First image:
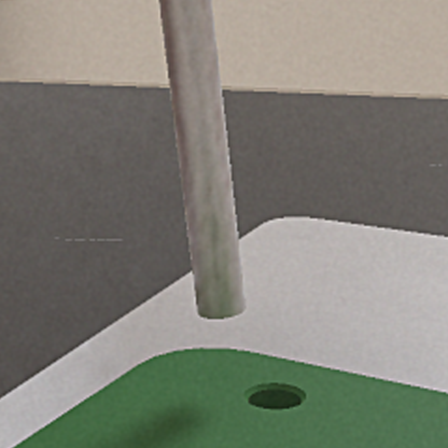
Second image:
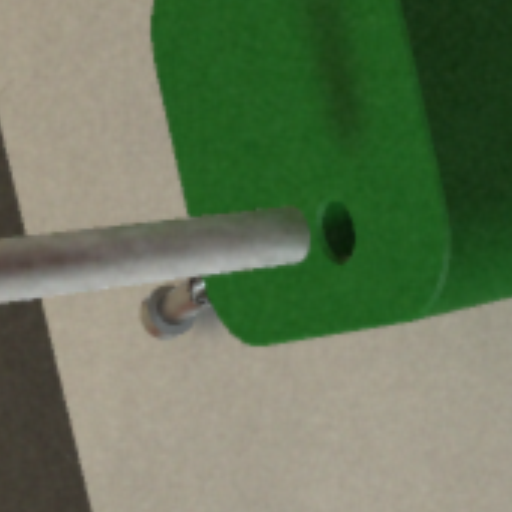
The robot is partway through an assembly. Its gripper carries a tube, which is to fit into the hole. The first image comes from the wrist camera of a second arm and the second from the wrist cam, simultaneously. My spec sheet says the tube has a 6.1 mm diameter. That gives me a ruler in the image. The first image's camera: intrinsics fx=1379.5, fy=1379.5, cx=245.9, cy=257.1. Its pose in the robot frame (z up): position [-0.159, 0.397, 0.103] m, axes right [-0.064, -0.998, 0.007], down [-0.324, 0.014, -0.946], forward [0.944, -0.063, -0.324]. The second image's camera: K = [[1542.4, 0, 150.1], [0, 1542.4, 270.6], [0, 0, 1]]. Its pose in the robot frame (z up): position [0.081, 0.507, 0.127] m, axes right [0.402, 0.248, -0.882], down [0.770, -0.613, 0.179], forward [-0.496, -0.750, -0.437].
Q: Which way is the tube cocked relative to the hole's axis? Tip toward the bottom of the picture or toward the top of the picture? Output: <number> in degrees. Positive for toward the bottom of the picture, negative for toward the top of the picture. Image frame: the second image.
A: 3
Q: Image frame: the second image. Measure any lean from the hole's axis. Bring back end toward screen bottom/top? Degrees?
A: Toward screen bottom, 3°
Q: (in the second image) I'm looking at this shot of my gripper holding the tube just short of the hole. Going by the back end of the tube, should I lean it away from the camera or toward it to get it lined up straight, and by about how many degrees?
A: Away from the camera, 5°
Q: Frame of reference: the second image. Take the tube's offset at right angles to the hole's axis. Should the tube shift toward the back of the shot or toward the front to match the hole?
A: Toward the back
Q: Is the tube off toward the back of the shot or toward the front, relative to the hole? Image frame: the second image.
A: Toward the front
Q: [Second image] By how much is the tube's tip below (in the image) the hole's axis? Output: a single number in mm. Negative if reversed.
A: -0.5
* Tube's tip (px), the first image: (221, 309)
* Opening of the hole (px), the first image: (274, 395)
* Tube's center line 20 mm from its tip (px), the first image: (203, 156)
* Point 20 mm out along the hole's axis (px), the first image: (277, 244)
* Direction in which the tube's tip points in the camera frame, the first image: [0.10, 0.94, 0.33]
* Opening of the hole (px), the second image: (334, 230)
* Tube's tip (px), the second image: (292, 234)
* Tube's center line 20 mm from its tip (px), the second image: (132, 254)
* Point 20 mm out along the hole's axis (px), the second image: (182, 261)
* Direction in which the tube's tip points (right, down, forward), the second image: [0.85, -0.11, 0.52]
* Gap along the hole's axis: 10.2 mm
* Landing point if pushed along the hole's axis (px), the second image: (370, 218)
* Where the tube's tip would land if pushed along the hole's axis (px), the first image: (221, 384)
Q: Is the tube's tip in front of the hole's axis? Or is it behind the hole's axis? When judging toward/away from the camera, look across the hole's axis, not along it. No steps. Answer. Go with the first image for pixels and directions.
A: Behind
